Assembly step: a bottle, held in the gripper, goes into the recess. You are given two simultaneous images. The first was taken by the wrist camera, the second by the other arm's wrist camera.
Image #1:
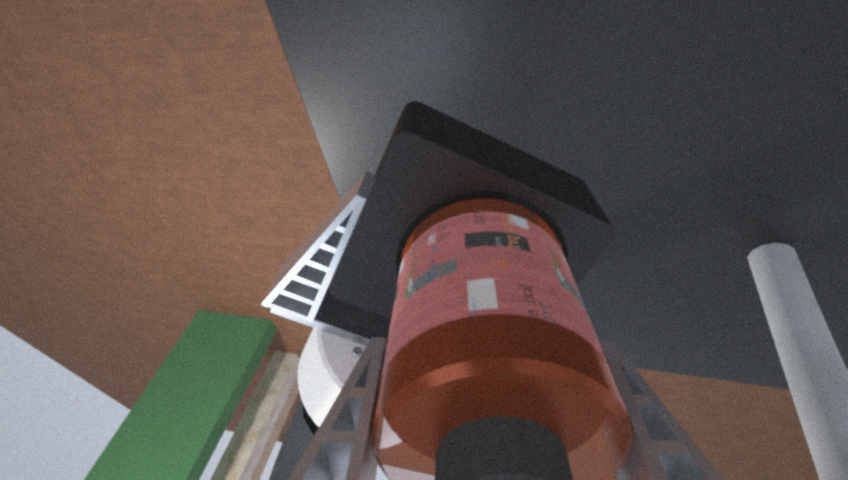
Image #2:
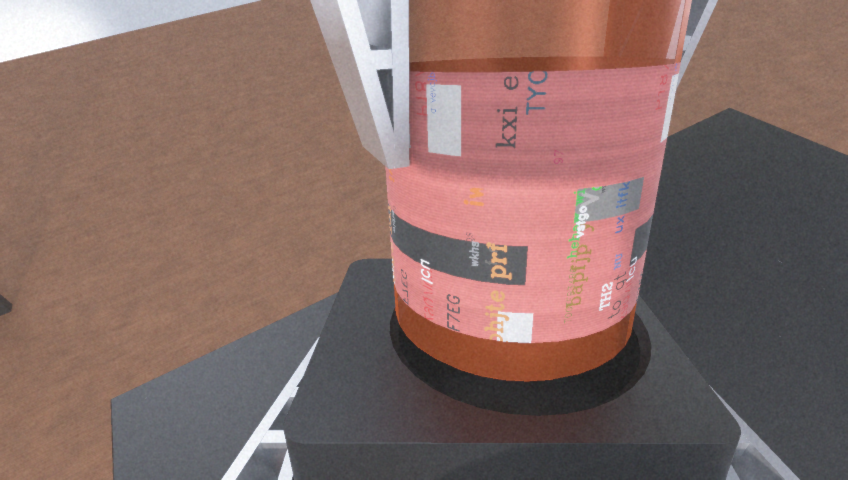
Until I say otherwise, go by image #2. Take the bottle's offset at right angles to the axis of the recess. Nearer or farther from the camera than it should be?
farther
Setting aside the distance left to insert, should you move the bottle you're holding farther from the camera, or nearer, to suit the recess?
Nearer
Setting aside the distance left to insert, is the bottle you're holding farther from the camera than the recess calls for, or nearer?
Farther
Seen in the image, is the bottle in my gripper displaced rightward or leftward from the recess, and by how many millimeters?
Leftward, 1.5 mm
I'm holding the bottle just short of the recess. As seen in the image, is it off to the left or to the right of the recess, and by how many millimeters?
To the left, 1.5 mm
